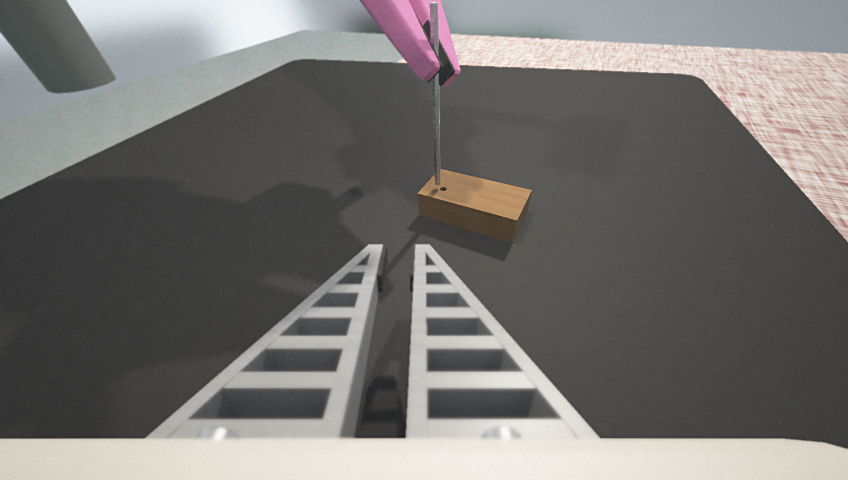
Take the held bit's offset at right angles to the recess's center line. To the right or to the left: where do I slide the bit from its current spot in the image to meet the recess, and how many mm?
To the right, 2.7 mm
